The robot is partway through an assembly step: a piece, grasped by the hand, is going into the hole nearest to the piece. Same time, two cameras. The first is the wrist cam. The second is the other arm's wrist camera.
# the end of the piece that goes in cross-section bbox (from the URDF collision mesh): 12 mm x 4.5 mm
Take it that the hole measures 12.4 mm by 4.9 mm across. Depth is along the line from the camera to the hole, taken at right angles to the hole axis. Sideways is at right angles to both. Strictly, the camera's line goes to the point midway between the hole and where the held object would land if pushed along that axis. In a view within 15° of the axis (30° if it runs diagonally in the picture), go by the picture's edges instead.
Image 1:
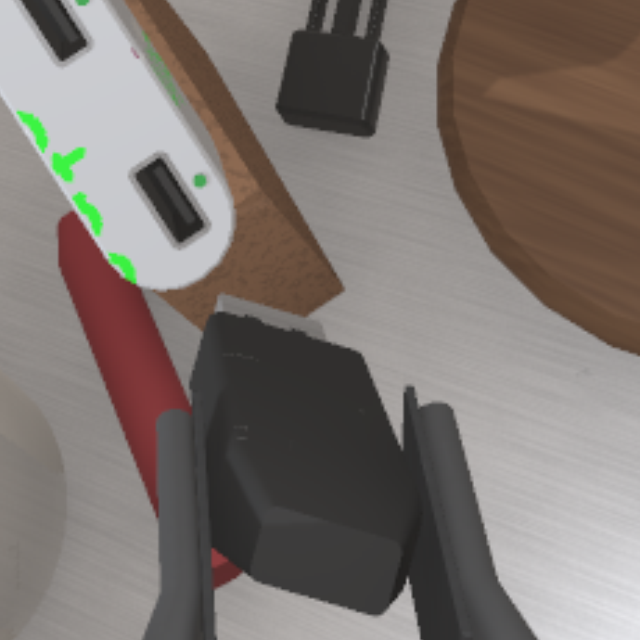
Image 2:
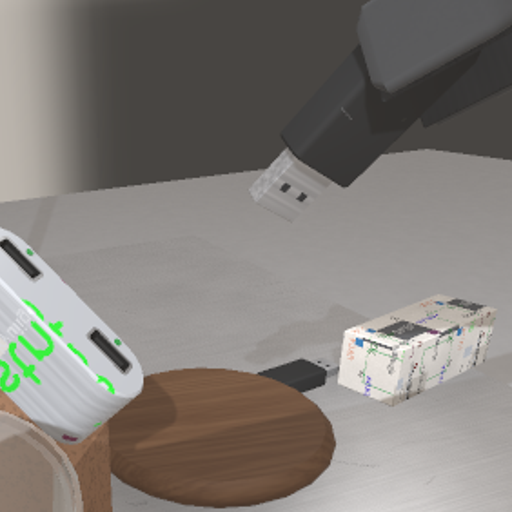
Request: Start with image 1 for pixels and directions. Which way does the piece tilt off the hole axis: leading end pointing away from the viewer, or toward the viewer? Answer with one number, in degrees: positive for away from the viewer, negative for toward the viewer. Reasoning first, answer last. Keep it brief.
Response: Leading end at (265, 326)
30 mm back along its center line: (298, 455)
If it were straight, that would be at (310, 472)
The difference has a component of 19.5 px toward the viewer
At about 10.93 px/mm, that's 19.5 / 10.93 = 1.8 mm
Its back end leans asin(1.8 / 30) = 3° that way, so its leading end points away from the viewer
=> +3
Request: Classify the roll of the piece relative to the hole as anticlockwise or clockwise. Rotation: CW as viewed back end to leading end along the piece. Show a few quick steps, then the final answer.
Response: Across its leading end, its midline runs from (214, 311) to (316, 341)
Matched to the hole, that would run from (236, 280) to (294, 372)
So it's rolled about 41° anticlockwise
=> Anticlockwise
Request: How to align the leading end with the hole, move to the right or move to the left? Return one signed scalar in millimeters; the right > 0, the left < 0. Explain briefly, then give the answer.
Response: Leading end at (265, 326), hole at (169, 200)
Gap along the axis ≈ 49.1 mm
Pushed straight in, it lands at (218, 177)
Its miss has a component of 53.2 px to the right
Scale that way ≈ 6.81 px/mm
Offset = 53.2 / 6.81 = 7.8 mm
=> -7.8
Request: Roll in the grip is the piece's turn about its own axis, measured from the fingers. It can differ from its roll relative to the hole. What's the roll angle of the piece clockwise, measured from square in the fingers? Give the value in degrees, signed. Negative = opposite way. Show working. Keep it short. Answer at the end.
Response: Across its leading end, its midline runs from (214, 311) to (316, 341)
Square in the fingers, that would run from (212, 328) to (318, 324)
So it's rolled about 18° clockwise
=> +18
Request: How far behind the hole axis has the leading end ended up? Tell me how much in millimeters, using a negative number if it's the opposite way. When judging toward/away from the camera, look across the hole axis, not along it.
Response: -1.4
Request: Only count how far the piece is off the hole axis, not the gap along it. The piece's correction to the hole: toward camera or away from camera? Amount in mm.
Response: Away from camera, 1.4 mm.
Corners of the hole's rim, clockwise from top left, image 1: (133, 174), (160, 155), (206, 226), (178, 245)
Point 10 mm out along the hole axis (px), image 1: (174, 226)
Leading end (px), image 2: (269, 206)
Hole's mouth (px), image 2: (109, 350)
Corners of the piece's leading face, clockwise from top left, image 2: (246, 190), (284, 210), (292, 223), (254, 202)
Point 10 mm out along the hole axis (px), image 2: (135, 326)
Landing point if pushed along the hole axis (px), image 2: (124, 341)
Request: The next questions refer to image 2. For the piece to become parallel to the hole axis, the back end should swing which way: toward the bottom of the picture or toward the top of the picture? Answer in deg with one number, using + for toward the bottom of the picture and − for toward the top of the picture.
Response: +4
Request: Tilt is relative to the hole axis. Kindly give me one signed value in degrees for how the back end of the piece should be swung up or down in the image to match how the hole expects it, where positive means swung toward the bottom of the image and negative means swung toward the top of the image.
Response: +4°
